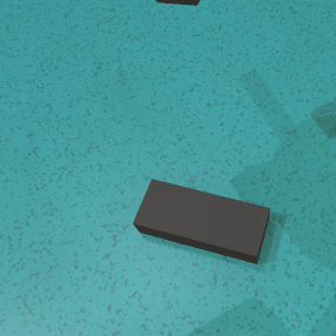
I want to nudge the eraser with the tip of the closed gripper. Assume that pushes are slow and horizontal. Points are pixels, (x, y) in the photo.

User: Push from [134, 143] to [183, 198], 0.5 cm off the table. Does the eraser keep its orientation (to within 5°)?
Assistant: No.
